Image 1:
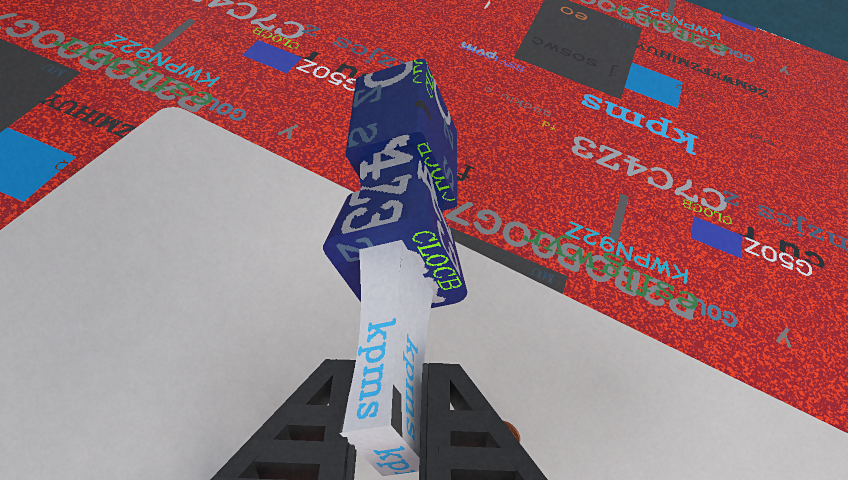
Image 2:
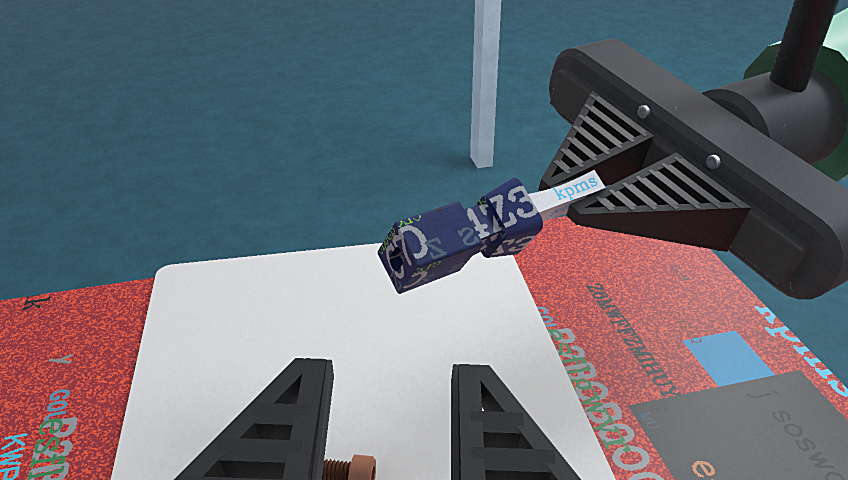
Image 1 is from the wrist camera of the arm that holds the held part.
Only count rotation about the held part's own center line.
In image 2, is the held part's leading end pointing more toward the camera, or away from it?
toward
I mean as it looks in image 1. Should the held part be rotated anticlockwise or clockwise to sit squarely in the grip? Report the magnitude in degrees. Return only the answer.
clockwise, 22 deg
